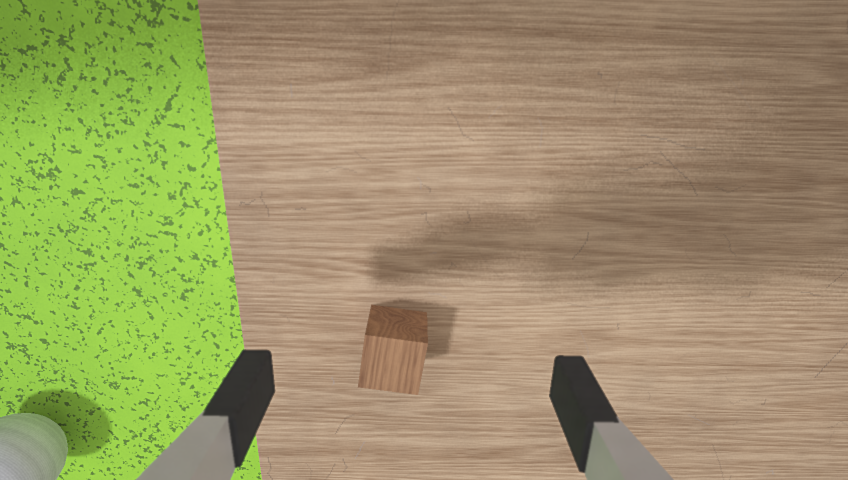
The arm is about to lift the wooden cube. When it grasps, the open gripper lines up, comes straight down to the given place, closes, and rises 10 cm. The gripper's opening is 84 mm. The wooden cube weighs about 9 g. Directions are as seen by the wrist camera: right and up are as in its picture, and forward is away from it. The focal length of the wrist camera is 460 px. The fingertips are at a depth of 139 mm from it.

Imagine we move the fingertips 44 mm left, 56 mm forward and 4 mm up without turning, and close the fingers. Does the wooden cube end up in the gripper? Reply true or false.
false

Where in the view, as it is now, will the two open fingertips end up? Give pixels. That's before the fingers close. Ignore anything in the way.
(214, 323) and (412, 327)

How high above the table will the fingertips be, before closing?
7 mm

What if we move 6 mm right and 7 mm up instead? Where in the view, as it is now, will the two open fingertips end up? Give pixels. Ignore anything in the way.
(293, 348) and (570, 354)

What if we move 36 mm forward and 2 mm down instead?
(305, 349) and (525, 353)
